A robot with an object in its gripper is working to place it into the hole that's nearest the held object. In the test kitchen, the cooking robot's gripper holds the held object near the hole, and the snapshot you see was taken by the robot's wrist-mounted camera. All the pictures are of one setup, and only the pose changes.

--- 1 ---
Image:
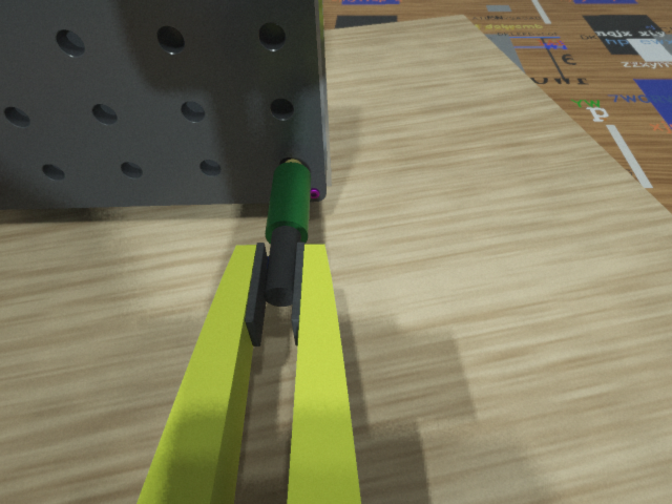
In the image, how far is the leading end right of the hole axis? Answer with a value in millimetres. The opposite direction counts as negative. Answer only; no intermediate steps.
1.5
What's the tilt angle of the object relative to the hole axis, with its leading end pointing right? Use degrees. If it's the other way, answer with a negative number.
0.0
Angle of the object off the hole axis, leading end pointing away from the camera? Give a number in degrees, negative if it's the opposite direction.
0.0
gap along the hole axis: 0.2 mm

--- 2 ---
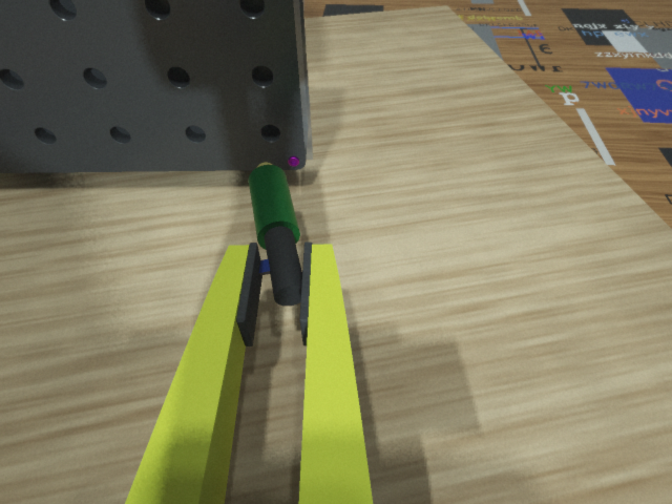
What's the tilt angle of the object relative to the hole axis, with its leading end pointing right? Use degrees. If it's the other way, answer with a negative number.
-12.3
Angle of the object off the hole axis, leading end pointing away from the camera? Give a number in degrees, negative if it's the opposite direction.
4.0
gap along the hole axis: 20.9 mm

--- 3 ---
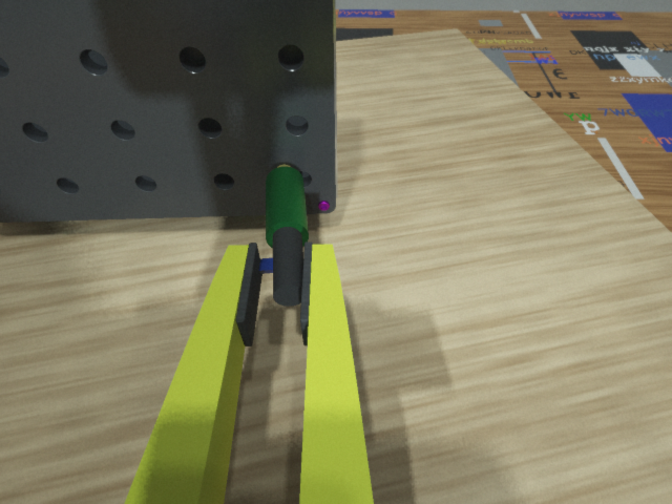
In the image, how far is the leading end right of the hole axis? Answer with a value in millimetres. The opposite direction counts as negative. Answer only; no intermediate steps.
-7.5
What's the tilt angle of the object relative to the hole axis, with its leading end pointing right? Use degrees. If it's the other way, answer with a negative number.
-4.3
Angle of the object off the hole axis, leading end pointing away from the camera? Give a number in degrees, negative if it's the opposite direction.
2.7
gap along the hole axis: 0.5 mm

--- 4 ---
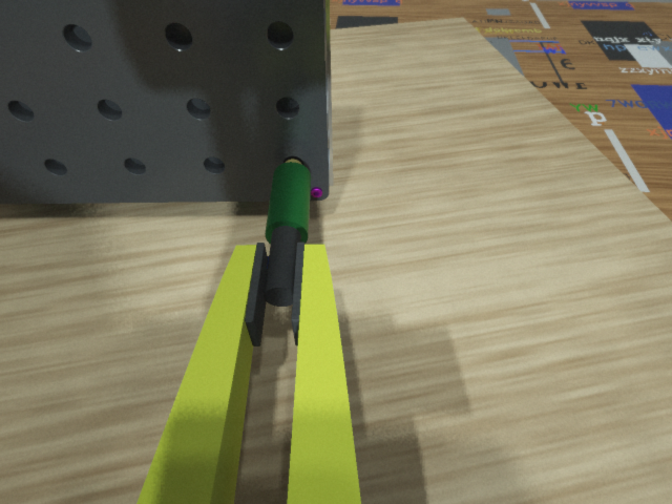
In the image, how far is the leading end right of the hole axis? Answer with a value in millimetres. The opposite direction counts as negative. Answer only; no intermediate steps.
0.0
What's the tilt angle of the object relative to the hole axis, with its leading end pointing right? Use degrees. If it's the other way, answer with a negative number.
0.0
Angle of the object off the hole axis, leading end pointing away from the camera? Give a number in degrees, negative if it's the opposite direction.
0.0
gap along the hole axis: 1.1 mm

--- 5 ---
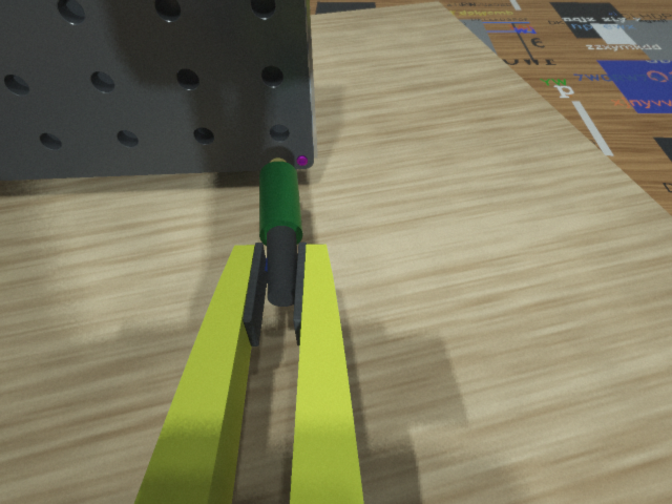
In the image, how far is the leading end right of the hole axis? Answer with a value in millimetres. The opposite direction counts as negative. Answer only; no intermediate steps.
0.3
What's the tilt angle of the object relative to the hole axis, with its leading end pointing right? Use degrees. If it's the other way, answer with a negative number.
-3.9
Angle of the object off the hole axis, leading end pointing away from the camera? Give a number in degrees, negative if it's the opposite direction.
0.0
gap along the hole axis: 20.3 mm

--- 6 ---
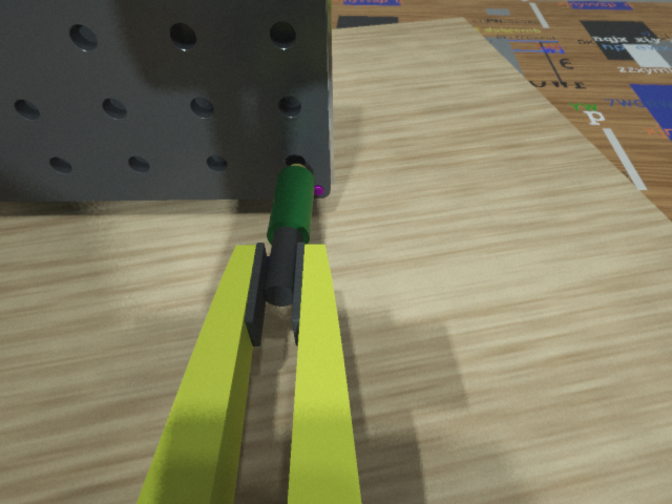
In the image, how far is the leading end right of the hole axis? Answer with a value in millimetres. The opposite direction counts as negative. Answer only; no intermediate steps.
1.2
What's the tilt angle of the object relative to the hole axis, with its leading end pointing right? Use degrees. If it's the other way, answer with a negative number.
1.9
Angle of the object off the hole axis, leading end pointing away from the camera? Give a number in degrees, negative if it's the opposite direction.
2.2
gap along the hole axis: 3.8 mm
